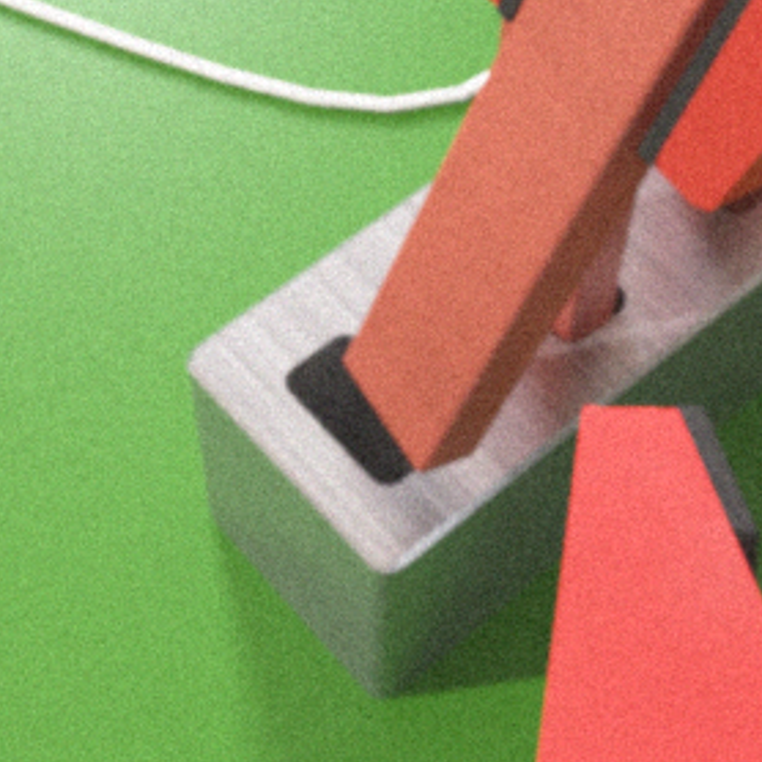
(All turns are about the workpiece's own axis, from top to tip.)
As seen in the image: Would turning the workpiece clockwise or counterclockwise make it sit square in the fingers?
Counterclockwise
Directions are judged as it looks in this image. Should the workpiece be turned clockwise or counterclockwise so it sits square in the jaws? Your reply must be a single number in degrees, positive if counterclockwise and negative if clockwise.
8
